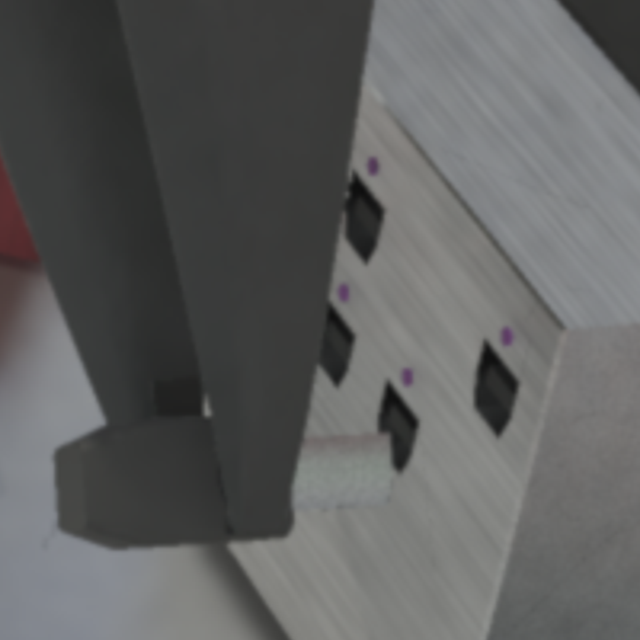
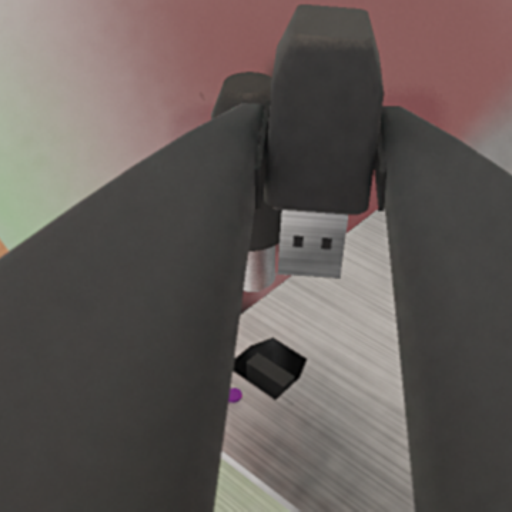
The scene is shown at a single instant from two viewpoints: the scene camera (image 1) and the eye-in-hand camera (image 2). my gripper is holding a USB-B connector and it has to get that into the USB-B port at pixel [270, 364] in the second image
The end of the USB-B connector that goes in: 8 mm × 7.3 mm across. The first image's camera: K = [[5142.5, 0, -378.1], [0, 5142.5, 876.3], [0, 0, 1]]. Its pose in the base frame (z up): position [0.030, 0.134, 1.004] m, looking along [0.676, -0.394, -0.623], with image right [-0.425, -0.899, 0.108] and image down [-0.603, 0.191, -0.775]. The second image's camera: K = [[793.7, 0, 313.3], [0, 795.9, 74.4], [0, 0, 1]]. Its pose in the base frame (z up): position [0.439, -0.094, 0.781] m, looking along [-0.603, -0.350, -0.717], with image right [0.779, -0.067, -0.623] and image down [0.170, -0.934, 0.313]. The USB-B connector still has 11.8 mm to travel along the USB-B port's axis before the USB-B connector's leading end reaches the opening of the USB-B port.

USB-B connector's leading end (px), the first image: (377, 470)
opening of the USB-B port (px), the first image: (494, 391)
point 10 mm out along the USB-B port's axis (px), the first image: (406, 399)
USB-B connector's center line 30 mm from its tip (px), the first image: (104, 486)
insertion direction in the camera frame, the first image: [0.95, -0.11, 0.30]
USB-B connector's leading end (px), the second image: (309, 258)
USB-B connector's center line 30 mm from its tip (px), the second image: (329, 51)
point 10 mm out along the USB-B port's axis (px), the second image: (271, 304)
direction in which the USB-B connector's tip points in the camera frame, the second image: [-0.08, 0.89, 0.46]
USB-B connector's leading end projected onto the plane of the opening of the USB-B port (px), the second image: (306, 328)
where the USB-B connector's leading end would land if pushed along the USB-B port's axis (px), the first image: (479, 460)

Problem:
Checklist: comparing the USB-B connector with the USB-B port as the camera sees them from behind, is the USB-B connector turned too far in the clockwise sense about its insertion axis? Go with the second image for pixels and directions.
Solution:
No

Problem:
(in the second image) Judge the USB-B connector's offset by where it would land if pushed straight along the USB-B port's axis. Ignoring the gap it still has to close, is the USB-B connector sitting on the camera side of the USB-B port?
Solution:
No

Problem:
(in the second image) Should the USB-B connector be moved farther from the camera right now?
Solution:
No

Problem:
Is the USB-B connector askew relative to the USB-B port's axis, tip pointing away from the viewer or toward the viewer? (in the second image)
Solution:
away

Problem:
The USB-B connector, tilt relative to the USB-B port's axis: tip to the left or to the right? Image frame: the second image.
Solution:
left

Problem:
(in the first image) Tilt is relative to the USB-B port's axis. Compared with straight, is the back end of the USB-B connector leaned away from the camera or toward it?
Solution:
Away from the camera

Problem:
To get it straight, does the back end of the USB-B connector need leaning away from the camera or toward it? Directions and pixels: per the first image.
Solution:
Toward the camera

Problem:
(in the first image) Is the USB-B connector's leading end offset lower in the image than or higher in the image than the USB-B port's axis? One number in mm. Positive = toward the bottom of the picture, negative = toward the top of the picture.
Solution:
7
